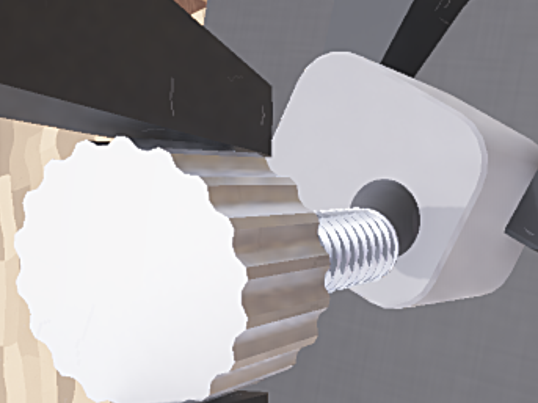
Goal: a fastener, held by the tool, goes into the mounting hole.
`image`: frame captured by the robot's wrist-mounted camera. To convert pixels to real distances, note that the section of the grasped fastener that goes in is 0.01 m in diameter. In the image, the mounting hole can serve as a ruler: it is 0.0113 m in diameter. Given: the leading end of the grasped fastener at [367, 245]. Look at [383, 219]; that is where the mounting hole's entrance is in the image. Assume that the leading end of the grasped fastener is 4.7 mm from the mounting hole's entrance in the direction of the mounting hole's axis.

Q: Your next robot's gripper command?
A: Swing the fastener's tail end 5° up in the image, pivoting on its tip. Move the fastener 3.5 mm up in the image and 0.8 mm farther from the camera. Then push it straight in.

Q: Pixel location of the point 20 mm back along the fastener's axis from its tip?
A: [245, 263]

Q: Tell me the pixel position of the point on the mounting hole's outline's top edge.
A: [384, 178]

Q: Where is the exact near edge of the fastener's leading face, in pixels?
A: [399, 246]

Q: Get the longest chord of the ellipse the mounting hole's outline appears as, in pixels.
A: 81

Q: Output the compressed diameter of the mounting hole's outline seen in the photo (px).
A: 71

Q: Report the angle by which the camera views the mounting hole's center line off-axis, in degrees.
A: 35

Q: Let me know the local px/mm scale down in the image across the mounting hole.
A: 7.2

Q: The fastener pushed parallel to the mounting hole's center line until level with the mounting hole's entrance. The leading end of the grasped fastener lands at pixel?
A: [389, 244]
